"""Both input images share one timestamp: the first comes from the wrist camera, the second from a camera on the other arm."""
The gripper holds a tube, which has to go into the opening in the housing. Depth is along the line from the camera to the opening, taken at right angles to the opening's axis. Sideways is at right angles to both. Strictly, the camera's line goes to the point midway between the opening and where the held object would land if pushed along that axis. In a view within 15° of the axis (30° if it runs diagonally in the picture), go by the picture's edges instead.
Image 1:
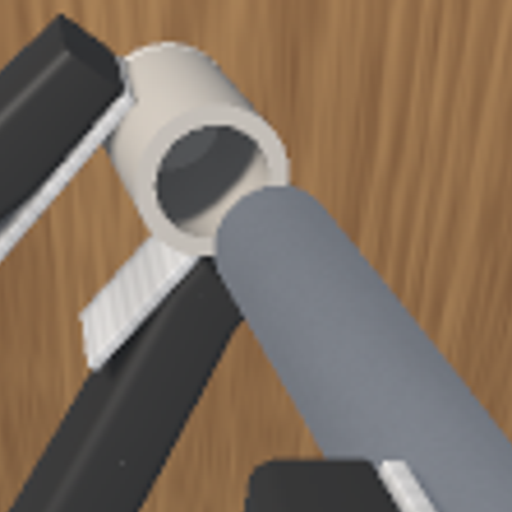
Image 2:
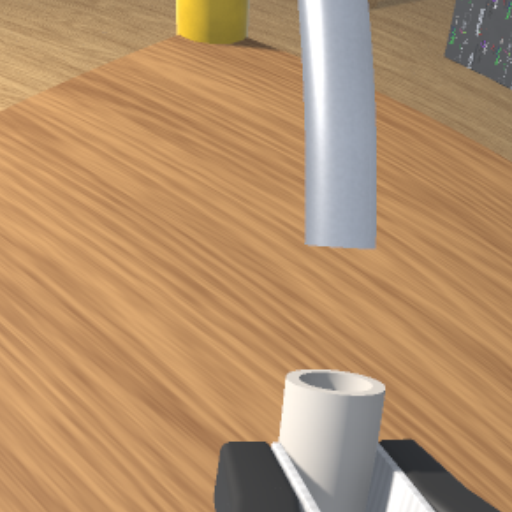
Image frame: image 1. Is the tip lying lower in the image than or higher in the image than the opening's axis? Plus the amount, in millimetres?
Higher, 2 mm
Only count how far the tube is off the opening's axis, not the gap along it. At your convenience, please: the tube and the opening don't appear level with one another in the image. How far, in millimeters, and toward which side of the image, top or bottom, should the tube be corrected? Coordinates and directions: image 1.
Toward the bottom, 2 mm
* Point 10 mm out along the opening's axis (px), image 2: (341, 324)
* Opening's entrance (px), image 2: (335, 381)
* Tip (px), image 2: (340, 246)
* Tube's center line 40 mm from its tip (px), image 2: (334, 18)
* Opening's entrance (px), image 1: (212, 182)
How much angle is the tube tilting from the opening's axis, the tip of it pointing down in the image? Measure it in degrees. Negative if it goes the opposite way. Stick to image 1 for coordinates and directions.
1
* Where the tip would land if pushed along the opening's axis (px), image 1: (219, 167)
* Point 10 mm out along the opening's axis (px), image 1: (234, 214)
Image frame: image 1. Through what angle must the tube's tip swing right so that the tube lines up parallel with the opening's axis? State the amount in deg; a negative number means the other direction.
-1
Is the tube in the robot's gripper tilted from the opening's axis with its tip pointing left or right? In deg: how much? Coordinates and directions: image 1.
Right, 1°
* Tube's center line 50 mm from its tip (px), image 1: (441, 492)
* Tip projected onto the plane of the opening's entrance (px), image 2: (329, 378)
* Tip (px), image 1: (273, 244)
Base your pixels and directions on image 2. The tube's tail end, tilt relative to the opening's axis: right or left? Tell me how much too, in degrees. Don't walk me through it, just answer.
Left, 1°
